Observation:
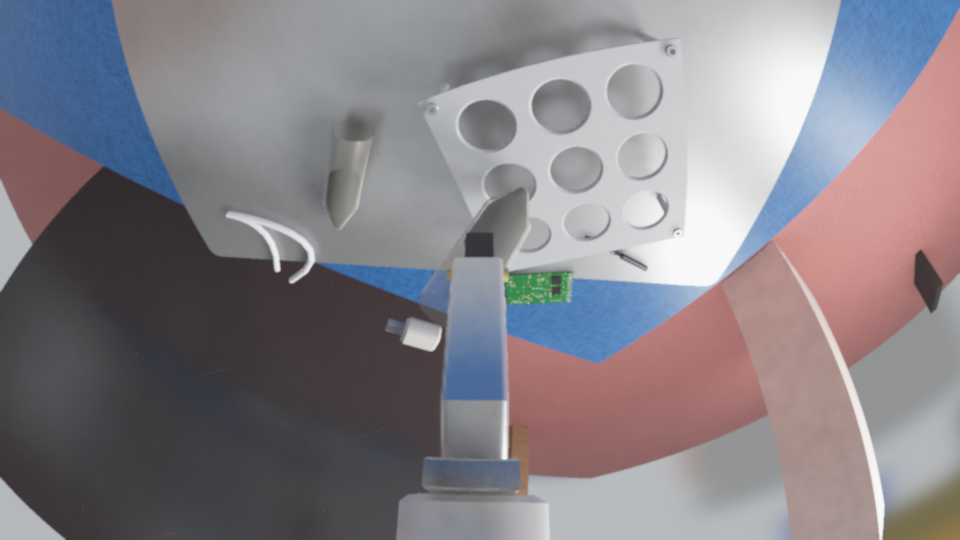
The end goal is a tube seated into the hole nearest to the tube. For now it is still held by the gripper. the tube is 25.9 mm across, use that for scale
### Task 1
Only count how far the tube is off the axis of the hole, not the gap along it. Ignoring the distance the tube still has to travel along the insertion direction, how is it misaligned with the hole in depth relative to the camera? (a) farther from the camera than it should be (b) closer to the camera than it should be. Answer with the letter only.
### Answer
a

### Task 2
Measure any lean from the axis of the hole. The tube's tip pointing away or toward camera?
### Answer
toward

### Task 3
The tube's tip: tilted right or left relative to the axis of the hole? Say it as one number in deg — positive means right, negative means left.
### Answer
22

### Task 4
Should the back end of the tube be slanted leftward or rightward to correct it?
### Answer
It should be slanted rightward.
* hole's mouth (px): [509, 186]
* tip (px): [522, 191]
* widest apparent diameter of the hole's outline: 51 px
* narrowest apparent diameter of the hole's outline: 42 px
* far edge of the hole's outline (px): [509, 206]
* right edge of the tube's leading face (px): [528, 192]
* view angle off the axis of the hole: 33 degrees
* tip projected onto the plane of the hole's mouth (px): [522, 187]
